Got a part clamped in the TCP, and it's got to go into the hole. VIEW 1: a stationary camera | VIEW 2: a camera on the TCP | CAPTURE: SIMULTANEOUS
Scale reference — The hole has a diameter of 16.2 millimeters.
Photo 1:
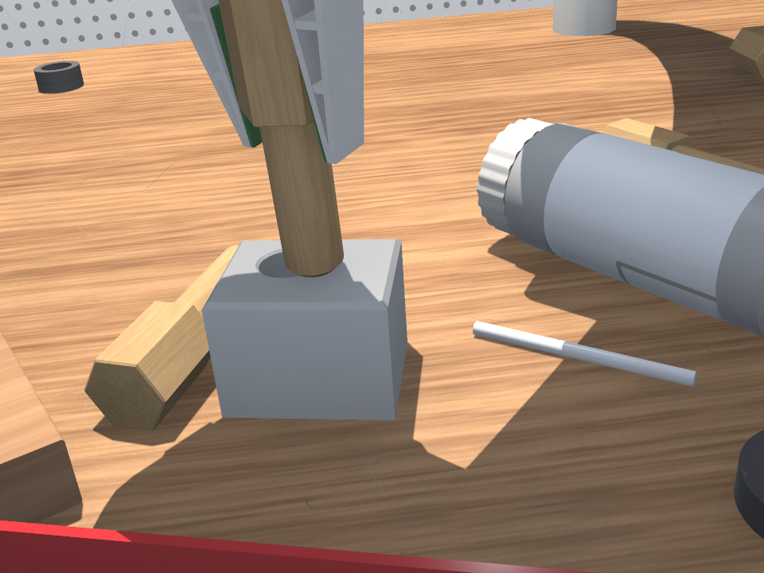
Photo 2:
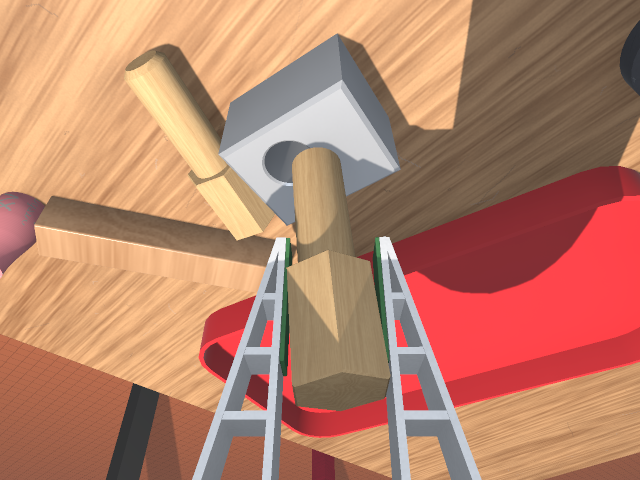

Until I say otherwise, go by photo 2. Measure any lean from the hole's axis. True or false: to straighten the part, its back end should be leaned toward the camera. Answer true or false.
true
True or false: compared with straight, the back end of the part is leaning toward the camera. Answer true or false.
false
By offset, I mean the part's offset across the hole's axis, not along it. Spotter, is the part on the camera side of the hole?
Yes
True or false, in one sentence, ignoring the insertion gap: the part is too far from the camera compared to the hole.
False, it is not too far from the camera.
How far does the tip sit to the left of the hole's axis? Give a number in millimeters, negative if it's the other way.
-8.1
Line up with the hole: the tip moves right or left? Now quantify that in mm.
8.1 mm left
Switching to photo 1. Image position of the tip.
(315, 264)
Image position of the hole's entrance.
(289, 262)
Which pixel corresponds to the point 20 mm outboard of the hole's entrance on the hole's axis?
(279, 190)
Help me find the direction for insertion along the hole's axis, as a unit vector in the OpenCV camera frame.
[0.07, 0.88, 0.48]
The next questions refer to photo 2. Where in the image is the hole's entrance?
(290, 164)
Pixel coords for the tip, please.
(315, 162)
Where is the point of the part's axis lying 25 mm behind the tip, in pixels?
(322, 222)
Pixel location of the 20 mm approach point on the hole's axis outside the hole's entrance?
(288, 205)
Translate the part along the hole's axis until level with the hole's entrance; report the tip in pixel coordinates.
(315, 160)
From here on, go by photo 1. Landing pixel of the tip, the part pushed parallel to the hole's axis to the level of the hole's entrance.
(315, 267)
